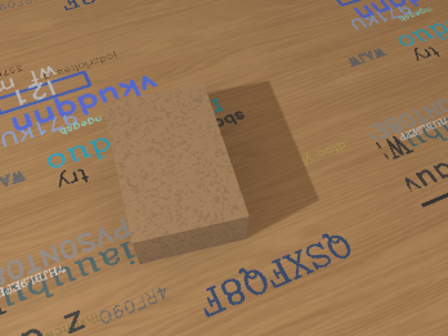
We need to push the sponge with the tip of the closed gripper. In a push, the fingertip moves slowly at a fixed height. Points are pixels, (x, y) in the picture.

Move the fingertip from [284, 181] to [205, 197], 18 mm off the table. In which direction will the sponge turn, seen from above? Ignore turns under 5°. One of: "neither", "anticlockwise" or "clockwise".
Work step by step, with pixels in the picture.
In the picture, it goes mostly left.
The center of mass is at [173, 170].
The push's line passes below the center of mass.
Pushing left, below the center of mass, turns it clockwise.
Answer: clockwise
